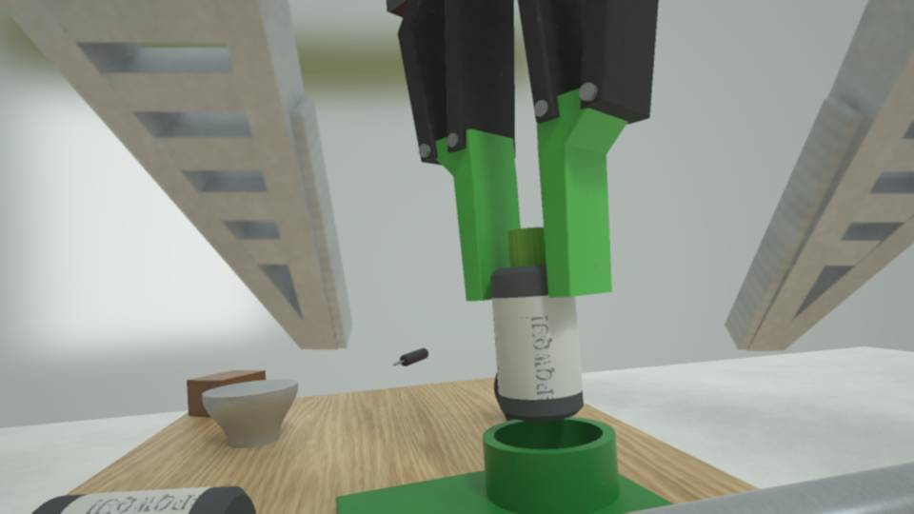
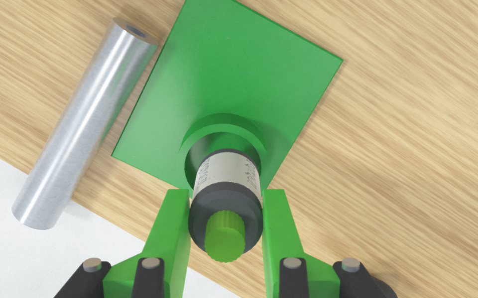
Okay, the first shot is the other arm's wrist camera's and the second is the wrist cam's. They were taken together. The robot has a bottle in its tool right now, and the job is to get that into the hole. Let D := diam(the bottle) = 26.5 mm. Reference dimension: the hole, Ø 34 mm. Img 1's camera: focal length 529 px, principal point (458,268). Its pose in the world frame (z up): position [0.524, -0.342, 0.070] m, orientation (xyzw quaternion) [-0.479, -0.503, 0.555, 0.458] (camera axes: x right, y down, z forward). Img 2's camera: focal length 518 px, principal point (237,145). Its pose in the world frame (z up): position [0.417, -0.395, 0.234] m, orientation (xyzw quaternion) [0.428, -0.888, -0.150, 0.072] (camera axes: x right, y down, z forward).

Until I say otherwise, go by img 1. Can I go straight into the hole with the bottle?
Yes. It's lined up and straight, so push it straight in.
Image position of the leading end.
(541,412)
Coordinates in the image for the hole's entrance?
(547,432)
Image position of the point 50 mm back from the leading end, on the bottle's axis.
(530,256)
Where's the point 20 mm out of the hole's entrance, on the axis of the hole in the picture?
(542,368)
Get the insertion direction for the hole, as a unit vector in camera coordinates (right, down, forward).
[0.07, 1.00, -0.04]
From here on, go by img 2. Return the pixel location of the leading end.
(228,175)
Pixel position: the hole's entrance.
(222,168)
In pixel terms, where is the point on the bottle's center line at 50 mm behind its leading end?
(225,232)
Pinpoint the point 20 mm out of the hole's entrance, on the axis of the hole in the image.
(221,186)
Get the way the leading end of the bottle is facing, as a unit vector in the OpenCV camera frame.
[0.00, -0.33, 0.94]
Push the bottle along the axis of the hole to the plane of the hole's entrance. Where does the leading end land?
(228,170)
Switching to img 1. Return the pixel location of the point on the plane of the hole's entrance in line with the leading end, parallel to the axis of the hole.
(543,430)
